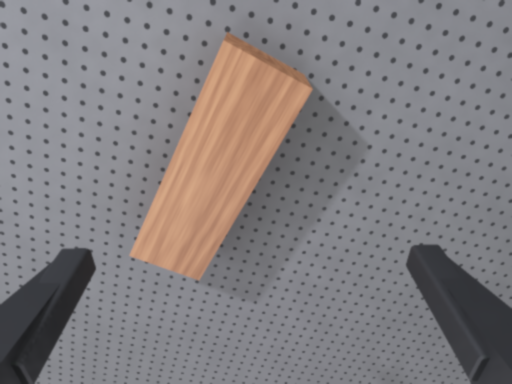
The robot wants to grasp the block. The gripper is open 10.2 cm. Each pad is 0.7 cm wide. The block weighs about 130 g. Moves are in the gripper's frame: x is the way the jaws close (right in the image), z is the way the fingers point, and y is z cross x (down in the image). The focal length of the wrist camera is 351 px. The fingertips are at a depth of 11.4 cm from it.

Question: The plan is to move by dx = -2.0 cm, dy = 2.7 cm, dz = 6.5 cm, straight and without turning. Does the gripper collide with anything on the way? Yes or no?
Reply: No

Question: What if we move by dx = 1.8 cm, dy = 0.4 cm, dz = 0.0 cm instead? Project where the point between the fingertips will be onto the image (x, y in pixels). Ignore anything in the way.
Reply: [306, 266]

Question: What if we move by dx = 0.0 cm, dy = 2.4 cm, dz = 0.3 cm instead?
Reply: [252, 301]

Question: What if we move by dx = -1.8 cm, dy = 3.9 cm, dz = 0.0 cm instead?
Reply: [204, 335]

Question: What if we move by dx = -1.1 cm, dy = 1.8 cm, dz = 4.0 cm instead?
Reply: [227, 228]

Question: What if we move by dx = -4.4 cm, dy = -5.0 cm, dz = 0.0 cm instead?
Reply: [73, 105]

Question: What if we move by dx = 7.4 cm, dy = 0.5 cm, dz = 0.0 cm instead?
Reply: [473, 266]

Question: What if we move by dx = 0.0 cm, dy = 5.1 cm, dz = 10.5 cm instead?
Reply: [251, 210]

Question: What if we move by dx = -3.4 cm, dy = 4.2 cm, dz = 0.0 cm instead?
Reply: [162, 341]
